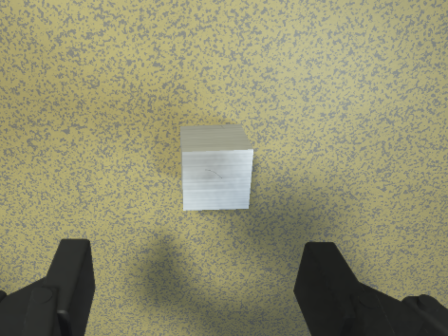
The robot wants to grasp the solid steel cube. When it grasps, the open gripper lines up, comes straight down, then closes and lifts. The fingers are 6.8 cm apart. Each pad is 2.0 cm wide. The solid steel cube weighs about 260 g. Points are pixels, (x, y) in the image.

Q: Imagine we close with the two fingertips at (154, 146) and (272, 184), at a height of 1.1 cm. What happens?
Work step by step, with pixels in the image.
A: Way in: clear.
The fingers overlap it by 2.1 cm from their tips.
Width at the pads: 3.5 cm
Once gripped, the pads press on it head-on.
Weight: about 260 g
Center of mass: (213, 165), 0.3 cm horizontally from the middle of where it's gripped
The pads can hold that.
Answer: It's held firmly, and lifts cleanly.
